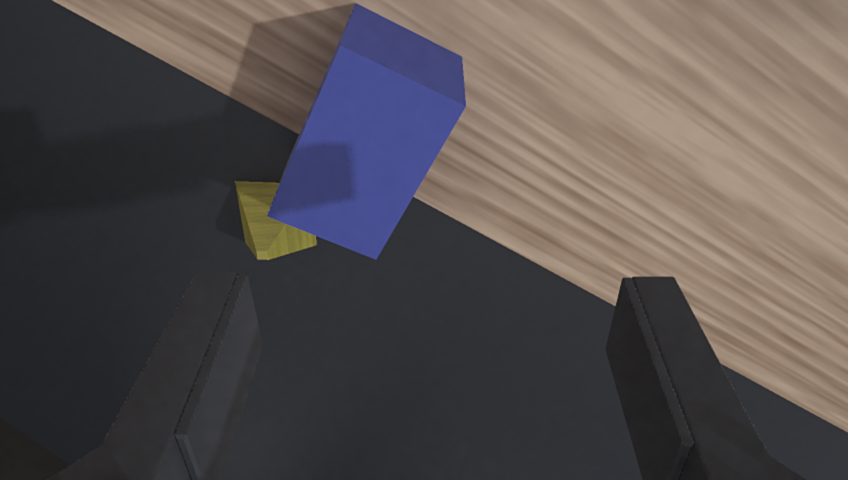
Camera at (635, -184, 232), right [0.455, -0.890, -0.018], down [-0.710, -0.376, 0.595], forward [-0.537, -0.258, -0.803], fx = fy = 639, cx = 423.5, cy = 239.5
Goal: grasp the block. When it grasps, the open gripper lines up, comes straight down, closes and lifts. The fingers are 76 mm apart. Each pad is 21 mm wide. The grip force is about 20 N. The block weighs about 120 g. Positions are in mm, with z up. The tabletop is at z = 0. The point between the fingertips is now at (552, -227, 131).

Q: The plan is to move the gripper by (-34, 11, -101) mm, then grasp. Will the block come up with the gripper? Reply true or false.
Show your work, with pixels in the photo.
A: Open fingertips: (261, 170) and (469, 172)
Their height above the table: 30 mm
Way in: clear.
The fingers overlap it by 13 mm from their tips.
Width at the pads: 54 mm
Once gripped, the pads press on it about 10° from head-on.
Weight: about 120 g
Center of mass: (366, 135), 12 mm horizontally from the middle of where it's gripped
The pads can hold that.
Answer: true

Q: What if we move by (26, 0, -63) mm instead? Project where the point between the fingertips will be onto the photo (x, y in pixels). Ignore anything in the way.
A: (479, 90)
